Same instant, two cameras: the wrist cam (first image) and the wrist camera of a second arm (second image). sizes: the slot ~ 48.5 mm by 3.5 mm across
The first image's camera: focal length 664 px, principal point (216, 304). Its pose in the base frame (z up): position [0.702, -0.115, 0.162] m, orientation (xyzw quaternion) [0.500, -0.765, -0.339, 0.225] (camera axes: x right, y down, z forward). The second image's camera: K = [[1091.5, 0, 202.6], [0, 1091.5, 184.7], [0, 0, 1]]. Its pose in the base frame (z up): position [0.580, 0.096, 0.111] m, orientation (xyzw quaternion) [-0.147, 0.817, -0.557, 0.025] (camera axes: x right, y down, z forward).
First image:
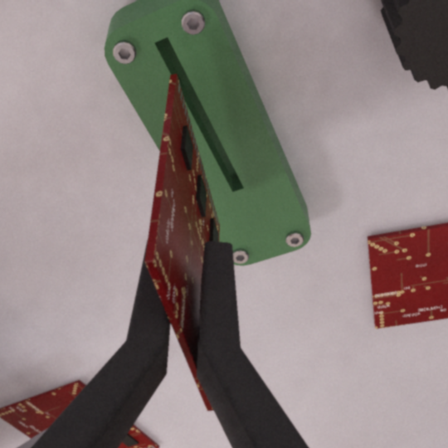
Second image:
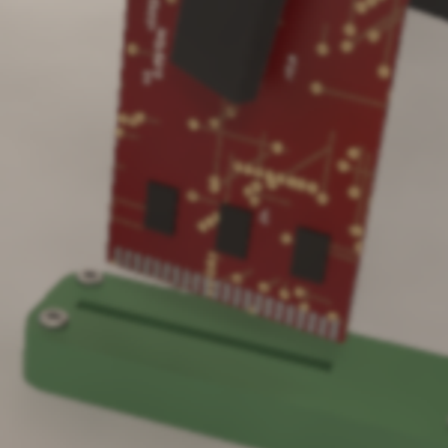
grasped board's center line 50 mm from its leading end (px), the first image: (187, 301)
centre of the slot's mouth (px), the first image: (203, 122)
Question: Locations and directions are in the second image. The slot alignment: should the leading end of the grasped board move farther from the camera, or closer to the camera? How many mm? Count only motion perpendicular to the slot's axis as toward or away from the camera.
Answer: farther, 3.5 mm
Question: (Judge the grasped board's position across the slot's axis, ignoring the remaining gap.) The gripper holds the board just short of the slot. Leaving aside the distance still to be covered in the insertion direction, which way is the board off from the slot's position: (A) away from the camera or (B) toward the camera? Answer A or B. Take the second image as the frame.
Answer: B
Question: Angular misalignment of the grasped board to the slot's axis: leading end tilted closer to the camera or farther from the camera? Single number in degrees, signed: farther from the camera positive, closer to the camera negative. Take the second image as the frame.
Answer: +1
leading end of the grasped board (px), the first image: (197, 156)
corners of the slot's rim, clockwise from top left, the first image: (154, 42), (167, 37), (244, 188), (232, 192)
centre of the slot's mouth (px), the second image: (201, 334)
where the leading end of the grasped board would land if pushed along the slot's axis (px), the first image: (197, 135)
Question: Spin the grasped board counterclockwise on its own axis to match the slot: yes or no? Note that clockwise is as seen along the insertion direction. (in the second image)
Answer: yes
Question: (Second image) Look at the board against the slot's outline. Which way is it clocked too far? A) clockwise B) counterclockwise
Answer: A
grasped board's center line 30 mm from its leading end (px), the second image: (240, 141)
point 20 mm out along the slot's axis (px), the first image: (202, 168)
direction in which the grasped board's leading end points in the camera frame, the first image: [0.02, -0.74, 0.67]
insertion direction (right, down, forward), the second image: [-0.12, 0.92, 0.38]
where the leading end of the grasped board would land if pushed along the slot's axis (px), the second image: (213, 346)
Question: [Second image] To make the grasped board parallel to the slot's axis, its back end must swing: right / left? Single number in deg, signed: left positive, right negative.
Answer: -1
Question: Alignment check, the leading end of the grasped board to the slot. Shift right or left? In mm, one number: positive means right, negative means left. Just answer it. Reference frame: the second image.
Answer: -2.5
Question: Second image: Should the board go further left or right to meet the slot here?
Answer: left
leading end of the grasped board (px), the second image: (220, 300)
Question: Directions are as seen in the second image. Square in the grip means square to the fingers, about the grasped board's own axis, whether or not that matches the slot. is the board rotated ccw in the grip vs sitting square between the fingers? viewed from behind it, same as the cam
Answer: yes
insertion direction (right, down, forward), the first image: [-0.01, -0.74, 0.67]
